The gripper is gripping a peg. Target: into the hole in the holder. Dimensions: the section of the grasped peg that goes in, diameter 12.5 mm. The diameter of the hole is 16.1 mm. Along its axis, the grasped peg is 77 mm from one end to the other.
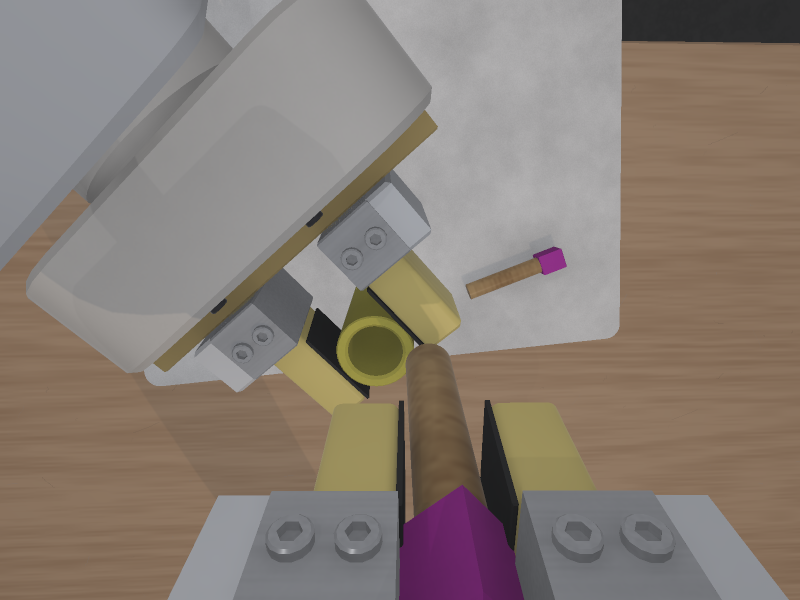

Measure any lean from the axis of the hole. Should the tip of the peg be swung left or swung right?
It should be swung right.
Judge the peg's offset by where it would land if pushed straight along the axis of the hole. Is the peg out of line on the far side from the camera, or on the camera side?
On the camera side, 0.7 mm.
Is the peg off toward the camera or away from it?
toward
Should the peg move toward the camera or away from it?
away
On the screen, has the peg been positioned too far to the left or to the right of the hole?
It has been positioned too far to the right.
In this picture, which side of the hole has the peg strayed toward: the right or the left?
It has strayed toward the right.
